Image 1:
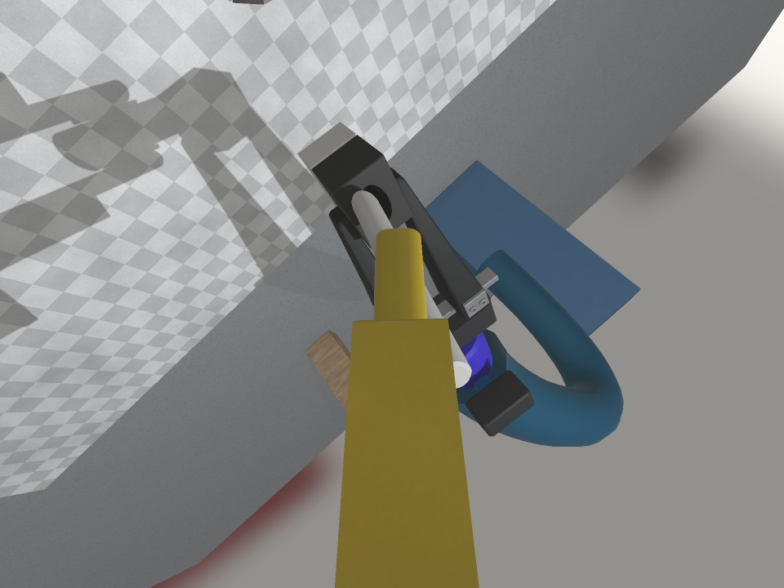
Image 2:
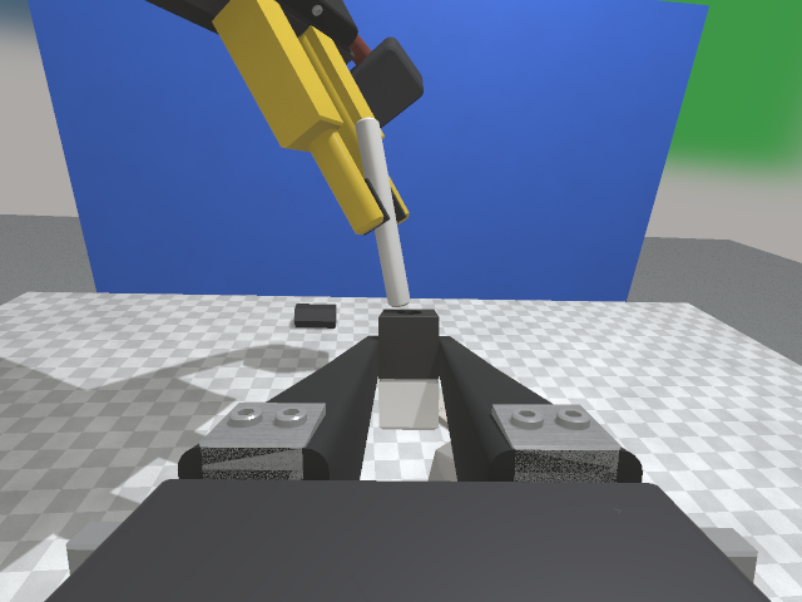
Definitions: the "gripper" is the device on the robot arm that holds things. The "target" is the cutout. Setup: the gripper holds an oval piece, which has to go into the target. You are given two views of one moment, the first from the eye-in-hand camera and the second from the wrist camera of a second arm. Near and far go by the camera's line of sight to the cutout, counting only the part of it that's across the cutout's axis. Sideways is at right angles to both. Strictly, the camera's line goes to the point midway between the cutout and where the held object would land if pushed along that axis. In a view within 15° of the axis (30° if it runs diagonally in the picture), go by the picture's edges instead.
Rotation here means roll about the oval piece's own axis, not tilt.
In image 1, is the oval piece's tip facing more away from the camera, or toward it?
Away
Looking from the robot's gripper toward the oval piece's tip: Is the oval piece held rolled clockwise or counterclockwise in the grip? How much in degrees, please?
Counterclockwise, 22°
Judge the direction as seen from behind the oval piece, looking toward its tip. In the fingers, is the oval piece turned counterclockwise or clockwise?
Counterclockwise
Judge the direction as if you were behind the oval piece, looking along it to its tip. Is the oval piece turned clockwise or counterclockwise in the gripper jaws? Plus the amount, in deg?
Counterclockwise, 22°
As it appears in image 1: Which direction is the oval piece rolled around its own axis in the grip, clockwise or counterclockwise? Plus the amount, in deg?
Counterclockwise, 22°
